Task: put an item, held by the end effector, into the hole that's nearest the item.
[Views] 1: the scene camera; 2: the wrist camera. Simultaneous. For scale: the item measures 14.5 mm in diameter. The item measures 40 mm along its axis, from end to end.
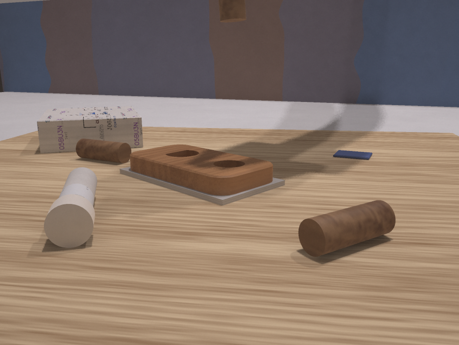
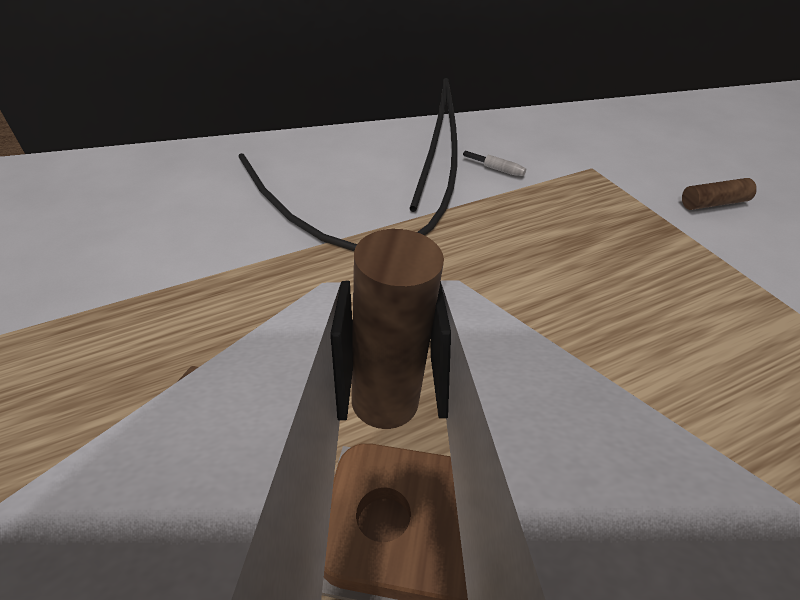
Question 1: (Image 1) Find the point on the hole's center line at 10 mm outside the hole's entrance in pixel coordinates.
(229, 146)
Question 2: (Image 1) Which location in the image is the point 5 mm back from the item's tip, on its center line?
(232, 10)
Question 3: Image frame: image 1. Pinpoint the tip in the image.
(233, 20)
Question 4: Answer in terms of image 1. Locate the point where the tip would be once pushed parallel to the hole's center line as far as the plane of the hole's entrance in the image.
(233, 160)
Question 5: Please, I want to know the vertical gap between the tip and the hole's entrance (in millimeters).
78.2
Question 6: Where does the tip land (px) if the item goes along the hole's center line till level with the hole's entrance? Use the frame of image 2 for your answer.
(391, 540)
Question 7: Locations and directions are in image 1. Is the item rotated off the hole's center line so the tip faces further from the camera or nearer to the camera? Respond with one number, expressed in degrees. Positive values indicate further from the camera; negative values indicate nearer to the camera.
-2
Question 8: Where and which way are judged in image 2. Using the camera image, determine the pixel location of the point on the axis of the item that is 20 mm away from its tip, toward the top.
(391, 337)
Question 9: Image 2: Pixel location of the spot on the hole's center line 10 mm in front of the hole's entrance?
(382, 500)
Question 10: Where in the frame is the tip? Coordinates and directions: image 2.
(385, 399)
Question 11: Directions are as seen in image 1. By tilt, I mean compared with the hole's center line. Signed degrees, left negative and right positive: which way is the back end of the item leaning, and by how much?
-4°
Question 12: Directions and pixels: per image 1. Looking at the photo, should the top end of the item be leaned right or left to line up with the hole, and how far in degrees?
Right, 4°
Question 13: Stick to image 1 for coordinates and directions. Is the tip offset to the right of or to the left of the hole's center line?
right
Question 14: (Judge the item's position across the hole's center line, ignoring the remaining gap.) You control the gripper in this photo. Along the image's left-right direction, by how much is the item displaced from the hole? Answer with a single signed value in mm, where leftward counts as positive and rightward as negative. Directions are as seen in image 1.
-2.5 mm
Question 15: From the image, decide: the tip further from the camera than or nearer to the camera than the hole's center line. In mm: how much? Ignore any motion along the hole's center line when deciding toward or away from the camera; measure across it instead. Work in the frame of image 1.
8.7 mm further
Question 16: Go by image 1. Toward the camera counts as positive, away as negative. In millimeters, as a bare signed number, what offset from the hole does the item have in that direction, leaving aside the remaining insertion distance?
-8.7
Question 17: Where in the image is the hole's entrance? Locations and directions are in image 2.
(383, 513)
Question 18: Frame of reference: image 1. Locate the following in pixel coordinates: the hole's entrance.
(229, 163)
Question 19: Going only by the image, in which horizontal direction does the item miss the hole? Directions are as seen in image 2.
Rightward
